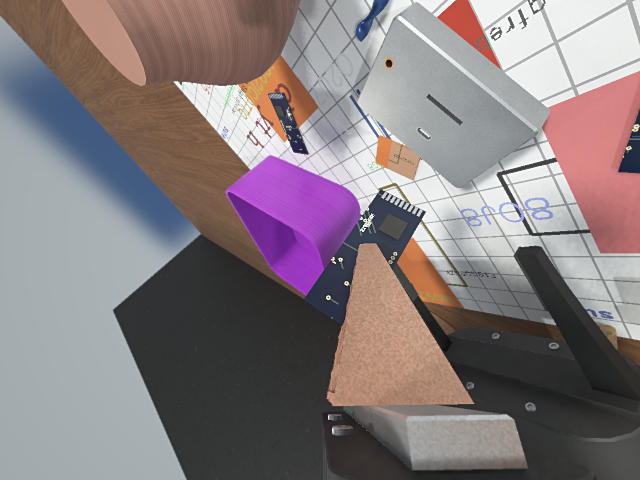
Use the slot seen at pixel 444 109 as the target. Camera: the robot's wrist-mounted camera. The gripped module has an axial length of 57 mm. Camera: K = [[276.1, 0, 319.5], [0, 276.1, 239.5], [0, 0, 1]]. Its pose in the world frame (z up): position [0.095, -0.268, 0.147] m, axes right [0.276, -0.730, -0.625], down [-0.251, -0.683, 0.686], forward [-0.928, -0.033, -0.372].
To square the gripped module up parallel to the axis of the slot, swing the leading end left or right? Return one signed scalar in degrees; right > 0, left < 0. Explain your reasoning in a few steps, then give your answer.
Leading end at (402, 200)
50 mm back along its center line: (340, 299)
If it were straight, that would be at (329, 290)
The difference has a component of 13.3 px right
At about 2.88 px/mm, that's 13.3 / 2.88 = 4.6 mm
Its tail end leans asin(4.6 / 50) = 5° that way, so its leading end points left
Final answer: 5

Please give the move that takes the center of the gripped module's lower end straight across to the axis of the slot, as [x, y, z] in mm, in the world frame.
[2.3, 12.5, 0.0]

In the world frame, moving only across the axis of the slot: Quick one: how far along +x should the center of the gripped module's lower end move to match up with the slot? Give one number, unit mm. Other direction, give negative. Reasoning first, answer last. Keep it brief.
Move right ≈ -12.2 mm, along [0.12, -0.99, 0.00]
Move farther from the camera ≈ -3.8 mm, along [-0.99, -0.12, 0.00]
x: -12.2 × 0.12 + -3.8 × -0.99 = 2.3 mm
Final answer: 2.3

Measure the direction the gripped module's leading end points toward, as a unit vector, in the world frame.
[-0.02, 0.09, -1.00]

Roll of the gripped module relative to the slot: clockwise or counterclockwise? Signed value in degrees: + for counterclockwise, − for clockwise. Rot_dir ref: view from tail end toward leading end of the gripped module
16

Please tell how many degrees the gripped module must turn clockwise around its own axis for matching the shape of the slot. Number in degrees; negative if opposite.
16

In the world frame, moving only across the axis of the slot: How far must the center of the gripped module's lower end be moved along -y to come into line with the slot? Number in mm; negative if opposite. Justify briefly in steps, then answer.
Move right ≈ -12.2 mm, along [0.12, -0.99, 0.00]
Move farther from the camera ≈ -3.8 mm, along [-0.99, -0.12, 0.00]
y: -12.2 × -0.99 + -3.8 × -0.12 = 12.5 mm
Final answer: -12.5

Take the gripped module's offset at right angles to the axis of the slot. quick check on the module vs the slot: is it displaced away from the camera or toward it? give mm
away from the camera, 3.8 mm

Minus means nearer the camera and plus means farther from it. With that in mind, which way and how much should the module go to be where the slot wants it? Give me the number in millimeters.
-3.8 mm
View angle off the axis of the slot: 35 degrees
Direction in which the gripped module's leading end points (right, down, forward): [0.55, -0.74, 0.38]
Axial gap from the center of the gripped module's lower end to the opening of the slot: 54.6 mm
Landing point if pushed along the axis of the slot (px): (459, 130)
